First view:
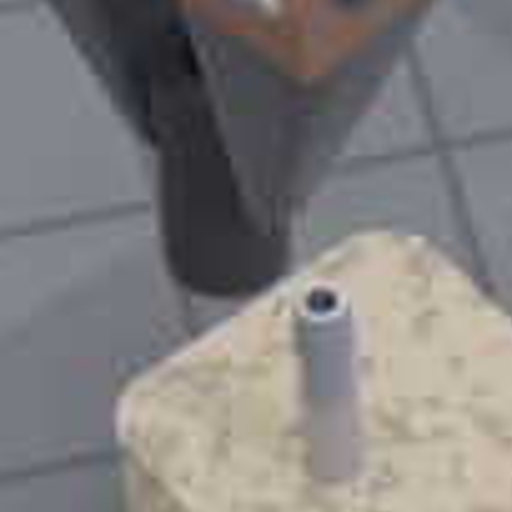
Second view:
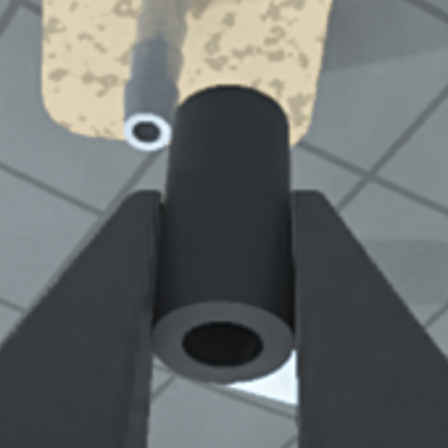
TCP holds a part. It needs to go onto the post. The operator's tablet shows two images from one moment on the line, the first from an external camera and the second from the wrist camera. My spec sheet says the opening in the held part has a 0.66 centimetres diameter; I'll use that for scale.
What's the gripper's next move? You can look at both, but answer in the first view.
Tilt the part's rear end 2° to the left, pivoting on its leading end. Move the part 0.81 cm to the right and 0.46 cm toward the viewer. Then push it straight on.
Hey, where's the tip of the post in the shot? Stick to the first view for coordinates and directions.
(321, 300)
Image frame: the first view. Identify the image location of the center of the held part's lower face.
(227, 251)
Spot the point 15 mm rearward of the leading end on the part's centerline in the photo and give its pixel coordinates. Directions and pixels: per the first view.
(222, 145)
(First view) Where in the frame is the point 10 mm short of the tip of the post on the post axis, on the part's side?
(315, 234)
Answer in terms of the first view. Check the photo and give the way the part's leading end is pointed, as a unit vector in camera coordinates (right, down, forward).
[-0.11, 0.57, 0.82]
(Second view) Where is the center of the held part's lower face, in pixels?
(230, 126)
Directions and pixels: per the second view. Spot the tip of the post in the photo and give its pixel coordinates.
(146, 132)
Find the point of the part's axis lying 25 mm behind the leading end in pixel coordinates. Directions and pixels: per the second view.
(223, 326)
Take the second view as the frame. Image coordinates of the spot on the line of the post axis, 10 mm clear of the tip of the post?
(137, 198)
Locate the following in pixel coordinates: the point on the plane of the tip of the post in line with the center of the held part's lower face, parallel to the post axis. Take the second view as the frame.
(231, 109)
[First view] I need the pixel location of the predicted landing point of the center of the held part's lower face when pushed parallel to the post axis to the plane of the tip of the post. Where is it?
(229, 269)
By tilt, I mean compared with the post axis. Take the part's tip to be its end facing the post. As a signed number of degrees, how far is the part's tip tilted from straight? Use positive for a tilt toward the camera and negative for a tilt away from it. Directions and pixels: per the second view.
+3°
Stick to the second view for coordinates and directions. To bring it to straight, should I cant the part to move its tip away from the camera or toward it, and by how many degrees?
Tip away from the camera, 3°
